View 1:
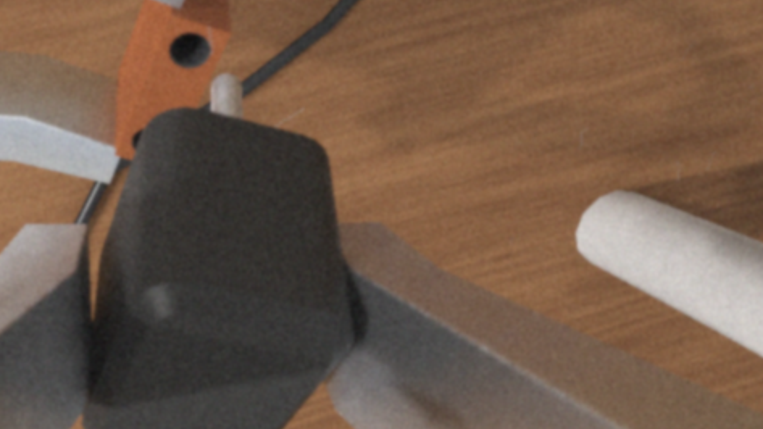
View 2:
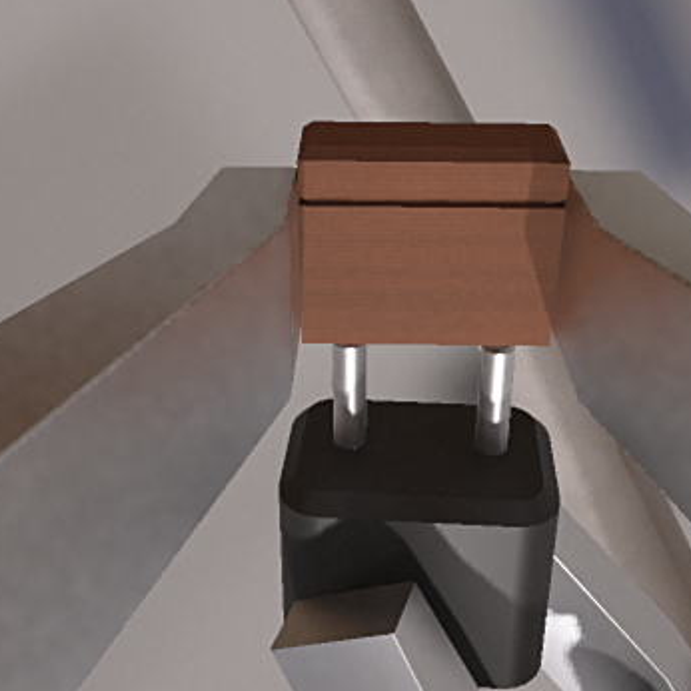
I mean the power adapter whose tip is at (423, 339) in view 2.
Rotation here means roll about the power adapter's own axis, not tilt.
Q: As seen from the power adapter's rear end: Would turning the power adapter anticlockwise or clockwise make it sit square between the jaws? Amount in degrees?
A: anticlockwise, 16 deg

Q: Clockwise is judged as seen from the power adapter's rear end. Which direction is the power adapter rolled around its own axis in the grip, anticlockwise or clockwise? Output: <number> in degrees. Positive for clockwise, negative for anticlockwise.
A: +16

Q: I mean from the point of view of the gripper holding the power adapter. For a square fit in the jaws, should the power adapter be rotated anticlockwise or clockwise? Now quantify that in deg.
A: anticlockwise, 16 deg
